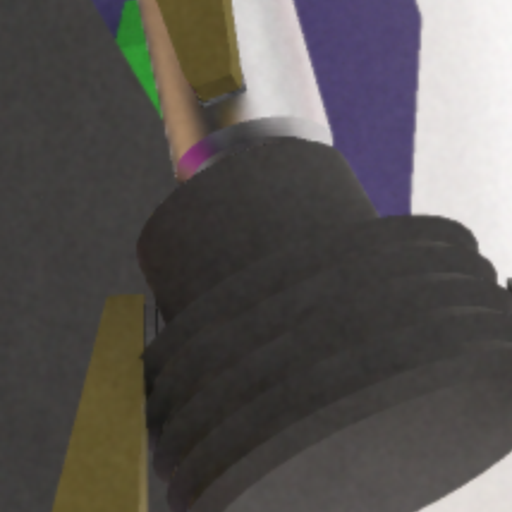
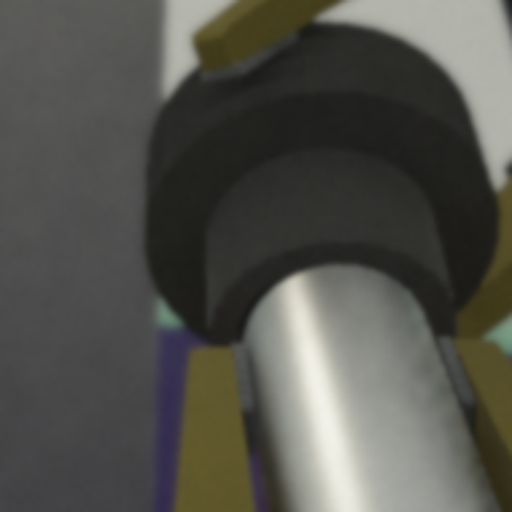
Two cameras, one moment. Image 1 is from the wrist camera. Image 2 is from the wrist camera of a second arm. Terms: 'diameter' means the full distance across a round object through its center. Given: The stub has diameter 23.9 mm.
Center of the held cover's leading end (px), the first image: (243, 215)
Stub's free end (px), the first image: (256, 172)
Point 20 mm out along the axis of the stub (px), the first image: (287, 294)
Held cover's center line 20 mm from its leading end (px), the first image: (301, 328)
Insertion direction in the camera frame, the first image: [-0.16, -0.88, 0.44]
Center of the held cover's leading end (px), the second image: (332, 337)
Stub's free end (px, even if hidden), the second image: (333, 339)
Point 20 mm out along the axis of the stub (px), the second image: (316, 270)
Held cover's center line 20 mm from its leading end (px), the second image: (320, 246)
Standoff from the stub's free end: 0.65 cm
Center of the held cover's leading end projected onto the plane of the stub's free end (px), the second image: (338, 361)
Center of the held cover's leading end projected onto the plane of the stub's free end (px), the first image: (233, 177)

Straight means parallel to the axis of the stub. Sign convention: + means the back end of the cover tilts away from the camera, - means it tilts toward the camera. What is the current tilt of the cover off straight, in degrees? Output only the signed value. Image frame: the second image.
-11.7

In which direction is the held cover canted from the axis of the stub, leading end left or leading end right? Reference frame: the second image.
Left

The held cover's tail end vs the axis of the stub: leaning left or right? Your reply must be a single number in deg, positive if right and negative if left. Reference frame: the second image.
4.5

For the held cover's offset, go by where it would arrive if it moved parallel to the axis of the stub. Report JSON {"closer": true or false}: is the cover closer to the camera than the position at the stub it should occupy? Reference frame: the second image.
{"closer": false}

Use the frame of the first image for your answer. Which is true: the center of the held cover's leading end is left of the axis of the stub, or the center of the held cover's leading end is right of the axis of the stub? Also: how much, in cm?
0.35 cm left

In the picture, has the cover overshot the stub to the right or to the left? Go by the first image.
It has overshot to the left.

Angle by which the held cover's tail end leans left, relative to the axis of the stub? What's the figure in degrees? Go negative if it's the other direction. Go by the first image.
-11.9

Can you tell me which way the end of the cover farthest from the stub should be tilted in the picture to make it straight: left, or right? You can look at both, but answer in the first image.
Left
